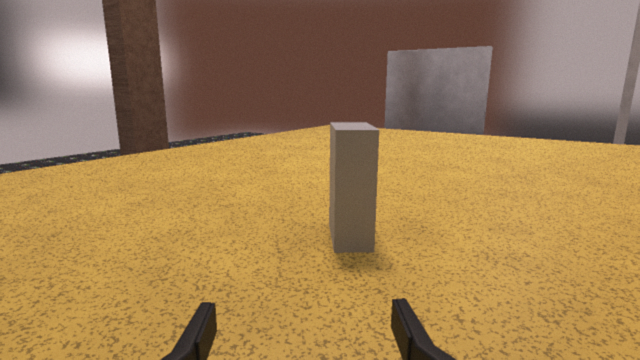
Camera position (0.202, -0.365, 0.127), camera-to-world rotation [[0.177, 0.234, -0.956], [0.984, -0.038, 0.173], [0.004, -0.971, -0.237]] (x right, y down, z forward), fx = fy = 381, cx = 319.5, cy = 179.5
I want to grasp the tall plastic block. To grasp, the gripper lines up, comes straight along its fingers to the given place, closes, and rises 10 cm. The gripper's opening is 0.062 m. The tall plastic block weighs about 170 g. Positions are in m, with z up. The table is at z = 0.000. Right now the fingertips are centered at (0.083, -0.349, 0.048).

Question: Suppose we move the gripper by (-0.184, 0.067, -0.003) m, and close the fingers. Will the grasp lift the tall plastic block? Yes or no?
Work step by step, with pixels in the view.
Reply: Open fingertips: (315, 186) and (388, 186)
Their height above the table: 0.045 m
Way in: clear.
The fingers overlap it by 0.034 m from their tips.
Width at the pads: 0.031 m
Once gripped, the pads press on it head-on.
Weight: about 170 g
Center of mass: (351, 183)
The pads can hold that.
Answer: Yes

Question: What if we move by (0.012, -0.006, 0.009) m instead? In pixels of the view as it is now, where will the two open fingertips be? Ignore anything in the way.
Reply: (192, 314) and (387, 310)

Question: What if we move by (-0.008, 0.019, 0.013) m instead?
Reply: (268, 269) and (432, 266)
